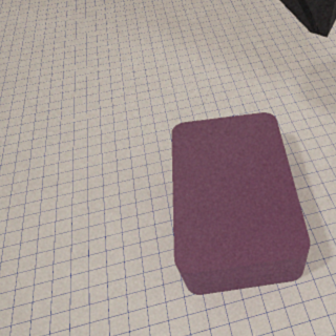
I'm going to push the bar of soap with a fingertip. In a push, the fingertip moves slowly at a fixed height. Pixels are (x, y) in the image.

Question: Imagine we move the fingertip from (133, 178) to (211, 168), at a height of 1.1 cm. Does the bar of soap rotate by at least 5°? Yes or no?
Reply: Yes
